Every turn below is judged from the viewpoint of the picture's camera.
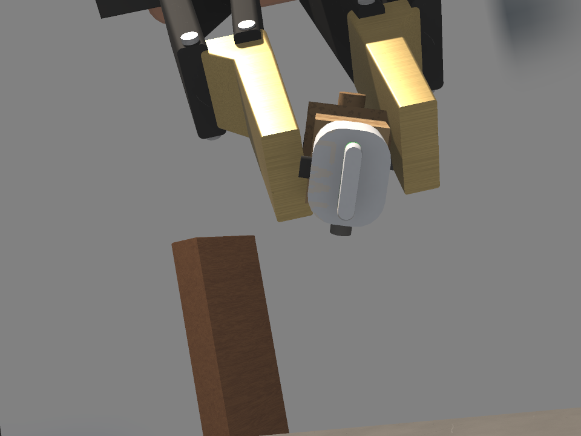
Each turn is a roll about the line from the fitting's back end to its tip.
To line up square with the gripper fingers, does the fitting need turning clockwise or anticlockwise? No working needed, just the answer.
anticlockwise

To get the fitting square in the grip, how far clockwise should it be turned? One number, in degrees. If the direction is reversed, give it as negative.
-18
